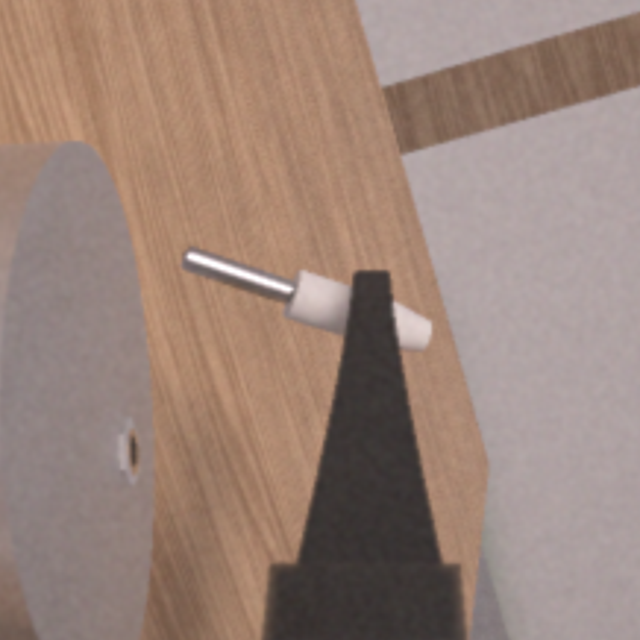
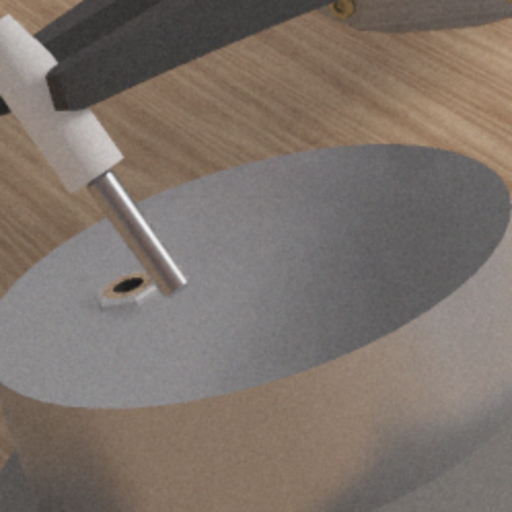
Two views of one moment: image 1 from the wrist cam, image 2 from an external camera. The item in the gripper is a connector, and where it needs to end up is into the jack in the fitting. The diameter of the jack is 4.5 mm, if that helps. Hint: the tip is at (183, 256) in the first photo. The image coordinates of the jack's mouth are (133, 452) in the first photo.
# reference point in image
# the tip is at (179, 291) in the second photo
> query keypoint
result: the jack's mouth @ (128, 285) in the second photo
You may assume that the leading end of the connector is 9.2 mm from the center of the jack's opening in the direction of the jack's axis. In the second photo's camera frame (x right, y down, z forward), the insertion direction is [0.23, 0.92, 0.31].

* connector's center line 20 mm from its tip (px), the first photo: (304, 297)
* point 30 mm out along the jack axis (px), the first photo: (328, 445)
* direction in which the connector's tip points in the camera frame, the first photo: [-0.92, -0.34, -0.21]
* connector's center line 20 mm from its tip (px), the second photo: (88, 162)
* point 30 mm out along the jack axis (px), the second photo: (66, 92)
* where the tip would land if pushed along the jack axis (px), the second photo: (198, 355)
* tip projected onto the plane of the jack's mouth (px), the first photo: (124, 258)
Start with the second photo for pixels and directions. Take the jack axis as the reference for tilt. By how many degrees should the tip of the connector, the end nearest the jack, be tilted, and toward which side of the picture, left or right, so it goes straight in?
17° to the left
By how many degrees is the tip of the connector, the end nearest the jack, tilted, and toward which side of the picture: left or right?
17° to the right
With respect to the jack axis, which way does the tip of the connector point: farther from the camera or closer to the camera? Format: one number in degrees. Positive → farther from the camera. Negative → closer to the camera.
-18
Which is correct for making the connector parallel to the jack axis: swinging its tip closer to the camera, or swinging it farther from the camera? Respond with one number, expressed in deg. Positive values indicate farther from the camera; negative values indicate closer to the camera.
18
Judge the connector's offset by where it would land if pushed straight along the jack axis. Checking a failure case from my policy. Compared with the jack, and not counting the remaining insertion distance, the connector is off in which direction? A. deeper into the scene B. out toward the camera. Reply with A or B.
B
